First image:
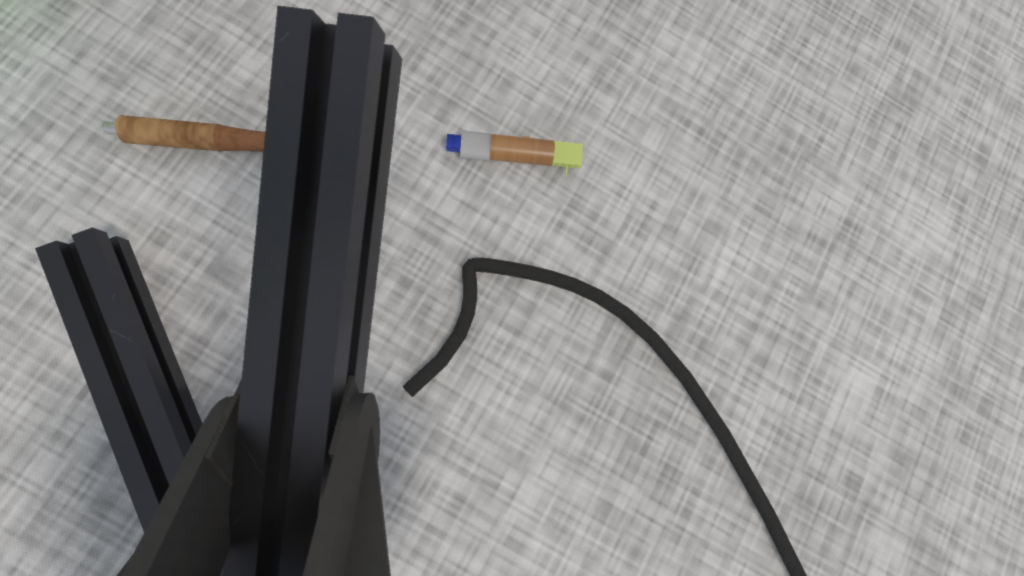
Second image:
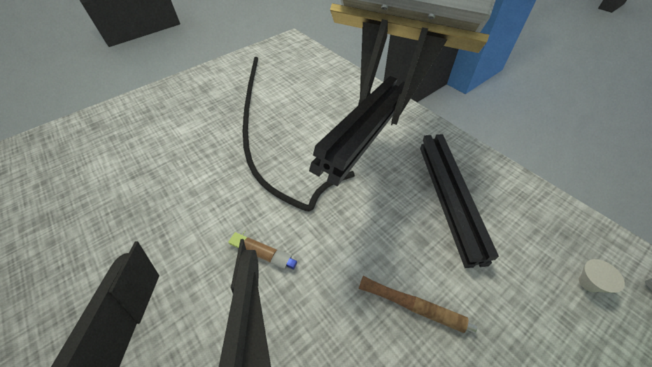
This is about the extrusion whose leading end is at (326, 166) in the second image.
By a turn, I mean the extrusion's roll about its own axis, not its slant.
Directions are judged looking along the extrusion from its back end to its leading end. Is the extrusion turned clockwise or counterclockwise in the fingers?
Counterclockwise

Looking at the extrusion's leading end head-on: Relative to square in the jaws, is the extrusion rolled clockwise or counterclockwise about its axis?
Clockwise
